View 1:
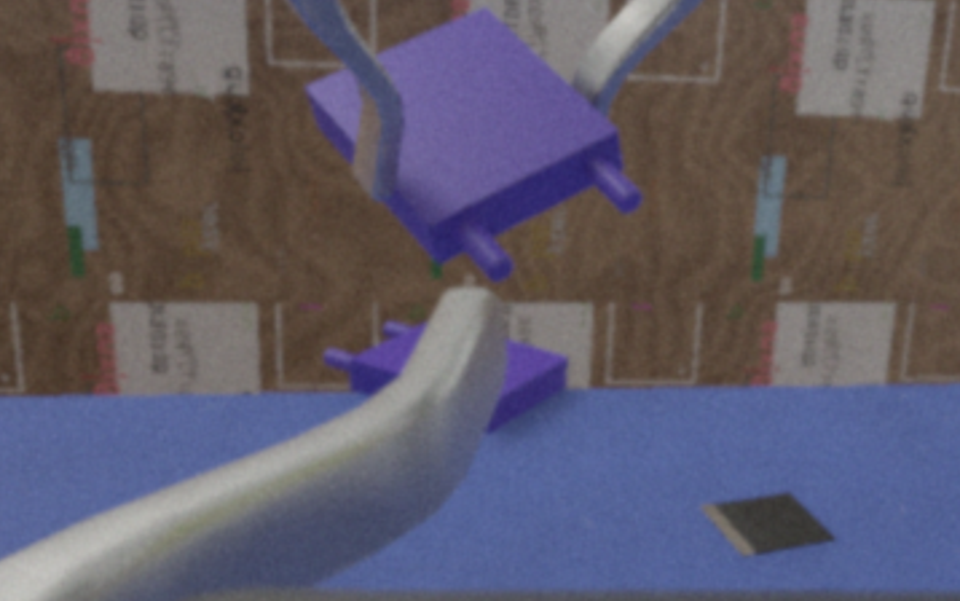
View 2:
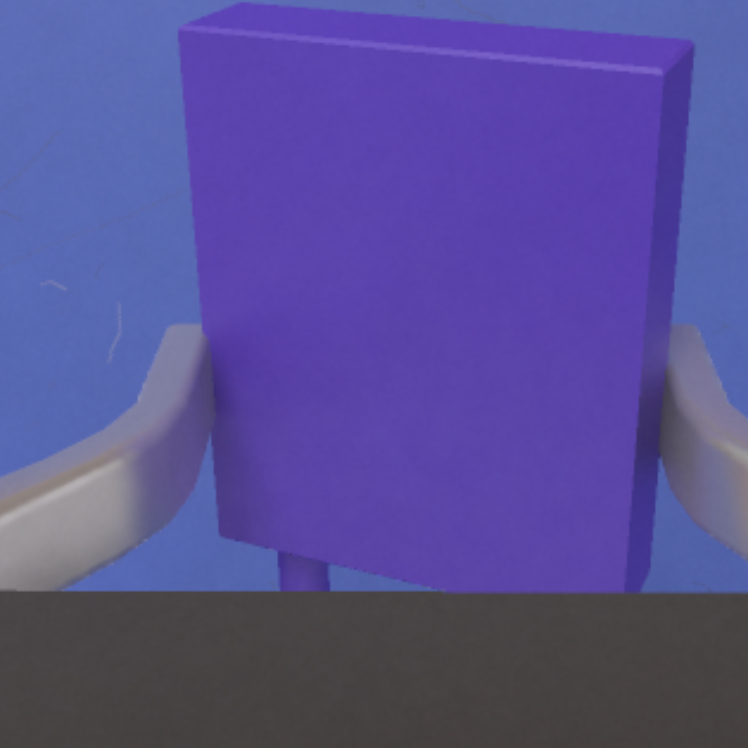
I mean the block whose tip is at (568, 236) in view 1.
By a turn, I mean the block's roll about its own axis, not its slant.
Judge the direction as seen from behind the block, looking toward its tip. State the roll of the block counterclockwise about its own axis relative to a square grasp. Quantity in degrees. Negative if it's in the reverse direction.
-22
